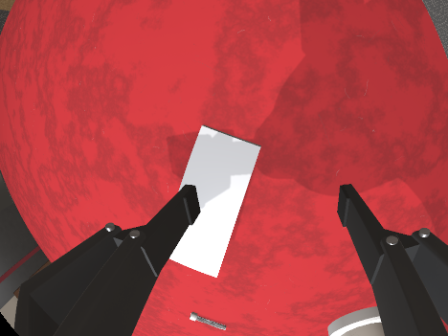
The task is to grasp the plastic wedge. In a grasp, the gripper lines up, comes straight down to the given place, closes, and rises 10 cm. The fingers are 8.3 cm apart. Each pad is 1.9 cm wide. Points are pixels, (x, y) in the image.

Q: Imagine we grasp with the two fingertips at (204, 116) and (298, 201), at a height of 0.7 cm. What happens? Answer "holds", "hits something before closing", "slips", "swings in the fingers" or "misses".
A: slips
